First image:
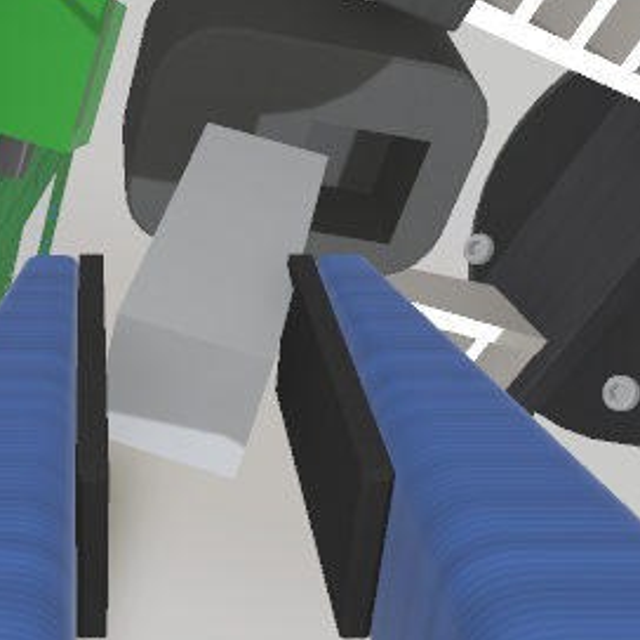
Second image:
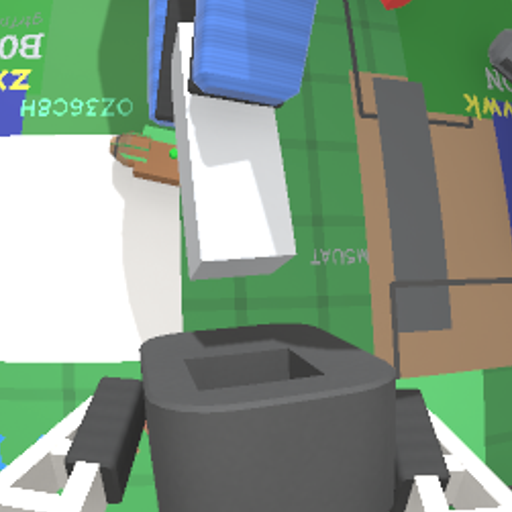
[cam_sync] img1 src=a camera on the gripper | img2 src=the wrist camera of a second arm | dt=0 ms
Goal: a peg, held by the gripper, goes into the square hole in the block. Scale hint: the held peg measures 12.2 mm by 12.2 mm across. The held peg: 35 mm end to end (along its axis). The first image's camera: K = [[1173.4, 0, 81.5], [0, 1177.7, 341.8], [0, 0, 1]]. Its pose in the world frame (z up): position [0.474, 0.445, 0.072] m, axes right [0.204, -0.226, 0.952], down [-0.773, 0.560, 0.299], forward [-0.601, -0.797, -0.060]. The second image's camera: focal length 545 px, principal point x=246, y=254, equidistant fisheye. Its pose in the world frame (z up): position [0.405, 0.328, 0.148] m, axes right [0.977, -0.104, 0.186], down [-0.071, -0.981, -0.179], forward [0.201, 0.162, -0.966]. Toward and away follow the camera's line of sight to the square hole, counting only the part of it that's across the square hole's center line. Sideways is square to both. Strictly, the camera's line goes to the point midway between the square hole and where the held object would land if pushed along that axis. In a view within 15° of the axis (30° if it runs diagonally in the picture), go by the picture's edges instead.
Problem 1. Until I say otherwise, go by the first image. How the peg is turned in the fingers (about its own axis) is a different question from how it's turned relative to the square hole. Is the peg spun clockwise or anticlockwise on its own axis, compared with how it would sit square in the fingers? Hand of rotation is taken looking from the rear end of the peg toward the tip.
Clockwise
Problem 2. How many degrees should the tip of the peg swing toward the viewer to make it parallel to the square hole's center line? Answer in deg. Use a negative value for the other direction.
8
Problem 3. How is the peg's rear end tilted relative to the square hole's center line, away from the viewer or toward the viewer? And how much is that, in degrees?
Toward, 8 deg
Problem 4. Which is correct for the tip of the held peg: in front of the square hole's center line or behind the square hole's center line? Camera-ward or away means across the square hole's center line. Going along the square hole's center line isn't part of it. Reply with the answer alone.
In front
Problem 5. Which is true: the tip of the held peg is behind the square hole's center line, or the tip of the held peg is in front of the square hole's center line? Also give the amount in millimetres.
In front, 8.9 mm
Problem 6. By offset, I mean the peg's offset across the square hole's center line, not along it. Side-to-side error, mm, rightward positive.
-10.1 mm
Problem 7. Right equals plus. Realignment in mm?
10.1 mm
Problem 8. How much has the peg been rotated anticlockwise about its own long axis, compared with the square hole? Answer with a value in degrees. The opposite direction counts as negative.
2
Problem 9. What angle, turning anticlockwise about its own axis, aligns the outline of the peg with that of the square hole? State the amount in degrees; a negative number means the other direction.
-2
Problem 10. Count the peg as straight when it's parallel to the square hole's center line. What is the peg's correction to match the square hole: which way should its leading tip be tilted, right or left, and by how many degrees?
Left, 14 degrees
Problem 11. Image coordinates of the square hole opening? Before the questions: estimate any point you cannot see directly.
x=352, y=184
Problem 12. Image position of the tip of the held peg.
x=252, y=192
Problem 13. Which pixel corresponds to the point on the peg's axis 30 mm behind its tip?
x=191, y=360
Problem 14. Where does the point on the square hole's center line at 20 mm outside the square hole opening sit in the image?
x=389, y=290
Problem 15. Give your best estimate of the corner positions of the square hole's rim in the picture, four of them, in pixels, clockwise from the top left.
x=312, y=120, x=431, y=141, x=389, y=244, x=276, y=225
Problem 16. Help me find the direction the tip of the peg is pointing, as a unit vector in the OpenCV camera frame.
[0.28, -0.55, 0.79]
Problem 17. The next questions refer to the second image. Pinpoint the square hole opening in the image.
x=248, y=367
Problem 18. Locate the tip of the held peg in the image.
x=239, y=268
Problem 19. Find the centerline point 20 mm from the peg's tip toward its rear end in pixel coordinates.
x=223, y=133
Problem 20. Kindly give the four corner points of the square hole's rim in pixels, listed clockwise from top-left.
x=183, y=359, x=288, y=348, x=325, y=374, x=198, y=390
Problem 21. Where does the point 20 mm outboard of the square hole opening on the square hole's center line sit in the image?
x=237, y=187
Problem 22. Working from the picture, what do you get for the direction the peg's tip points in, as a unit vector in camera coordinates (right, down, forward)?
[0.12, 0.97, -0.21]
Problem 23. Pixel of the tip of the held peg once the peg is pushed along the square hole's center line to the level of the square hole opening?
x=244, y=341
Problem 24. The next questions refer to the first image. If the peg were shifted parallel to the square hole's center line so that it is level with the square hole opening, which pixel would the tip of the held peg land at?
x=241, y=144
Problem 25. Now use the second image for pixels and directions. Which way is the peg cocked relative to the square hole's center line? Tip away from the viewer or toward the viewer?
Toward
